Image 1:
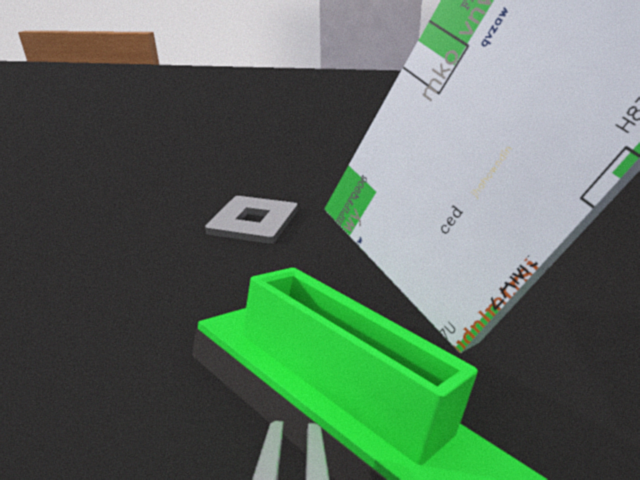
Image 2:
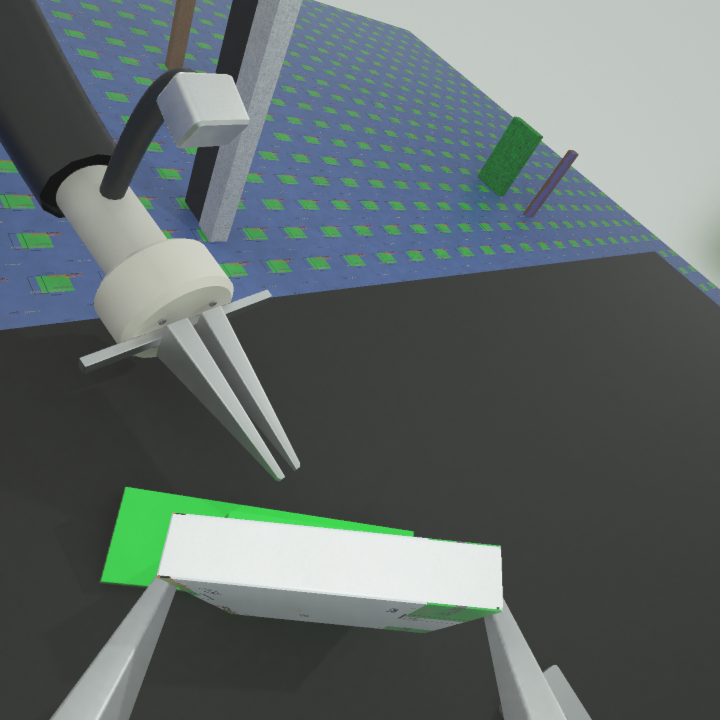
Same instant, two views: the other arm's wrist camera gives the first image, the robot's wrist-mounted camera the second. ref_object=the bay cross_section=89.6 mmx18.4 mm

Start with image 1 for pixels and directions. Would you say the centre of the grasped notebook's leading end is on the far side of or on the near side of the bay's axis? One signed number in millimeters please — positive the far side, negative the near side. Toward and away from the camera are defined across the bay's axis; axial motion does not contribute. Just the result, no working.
21

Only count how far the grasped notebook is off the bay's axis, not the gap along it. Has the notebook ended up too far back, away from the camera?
Yes

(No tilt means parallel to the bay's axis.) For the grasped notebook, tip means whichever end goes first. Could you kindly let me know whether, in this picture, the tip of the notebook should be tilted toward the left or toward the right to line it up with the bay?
The tip should be tilted toward the right.

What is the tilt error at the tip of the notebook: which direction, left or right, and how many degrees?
Left, 18°
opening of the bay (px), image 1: (353, 318)
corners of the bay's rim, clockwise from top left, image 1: (264, 279), (293, 272), (461, 367), (437, 383)
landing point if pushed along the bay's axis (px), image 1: (387, 305)
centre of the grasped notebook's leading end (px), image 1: (396, 271)

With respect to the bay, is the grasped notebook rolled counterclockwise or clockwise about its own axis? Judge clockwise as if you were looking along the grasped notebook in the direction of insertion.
clockwise

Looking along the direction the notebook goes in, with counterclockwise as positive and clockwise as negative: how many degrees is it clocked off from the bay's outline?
-2°
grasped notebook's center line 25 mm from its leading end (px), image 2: (330, 598)
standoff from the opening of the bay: 17 mm
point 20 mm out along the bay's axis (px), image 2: (336, 547)

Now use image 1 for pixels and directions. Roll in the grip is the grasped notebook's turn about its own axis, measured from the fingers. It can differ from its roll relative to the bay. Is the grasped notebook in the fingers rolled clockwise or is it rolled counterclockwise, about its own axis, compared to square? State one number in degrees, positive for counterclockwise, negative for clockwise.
-2

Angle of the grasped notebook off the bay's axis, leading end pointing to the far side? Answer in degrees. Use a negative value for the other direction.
11

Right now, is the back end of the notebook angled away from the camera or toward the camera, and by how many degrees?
Toward the camera, 11 degrees
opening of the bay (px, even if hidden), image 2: (322, 553)
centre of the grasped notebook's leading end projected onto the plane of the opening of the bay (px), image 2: (317, 606)
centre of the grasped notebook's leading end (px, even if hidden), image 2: (329, 604)
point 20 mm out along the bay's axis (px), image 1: (363, 274)
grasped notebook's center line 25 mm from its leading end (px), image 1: (427, 228)

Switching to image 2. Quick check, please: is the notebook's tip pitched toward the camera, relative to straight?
No

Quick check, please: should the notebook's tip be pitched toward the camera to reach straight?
Yes
